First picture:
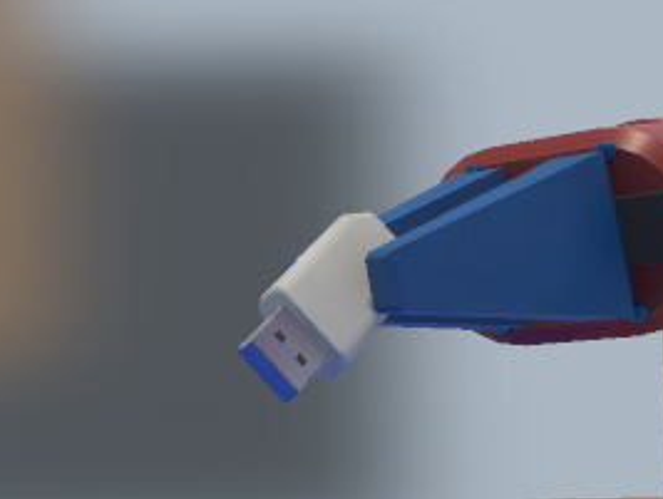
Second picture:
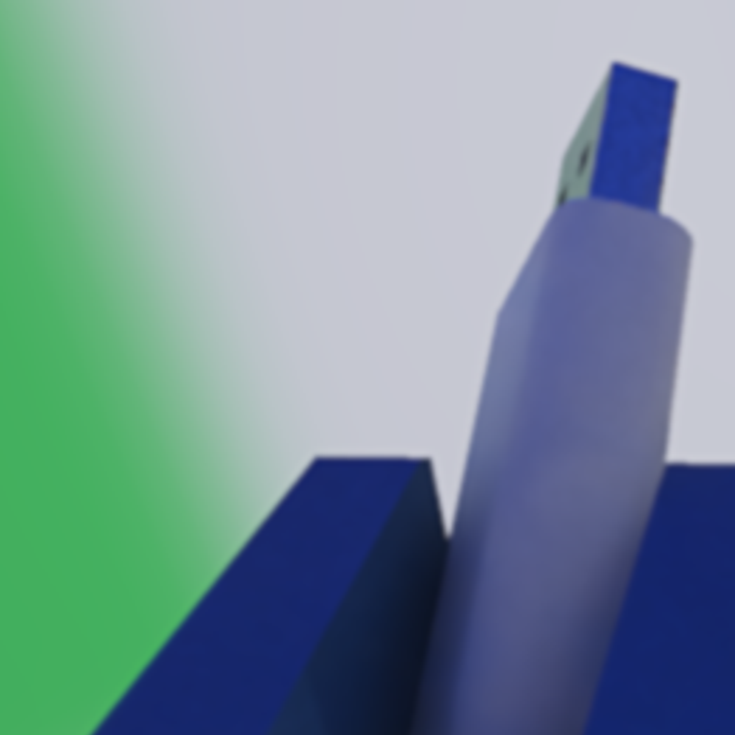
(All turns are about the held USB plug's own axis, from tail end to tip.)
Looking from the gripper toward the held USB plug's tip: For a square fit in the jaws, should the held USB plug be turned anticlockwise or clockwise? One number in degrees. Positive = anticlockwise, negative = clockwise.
26

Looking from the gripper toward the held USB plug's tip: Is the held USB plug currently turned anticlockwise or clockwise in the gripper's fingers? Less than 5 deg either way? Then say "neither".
Clockwise

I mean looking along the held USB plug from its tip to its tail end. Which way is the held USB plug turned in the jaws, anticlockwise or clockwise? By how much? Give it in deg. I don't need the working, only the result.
Anticlockwise, 26 deg

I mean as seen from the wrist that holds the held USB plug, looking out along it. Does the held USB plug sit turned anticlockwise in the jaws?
No
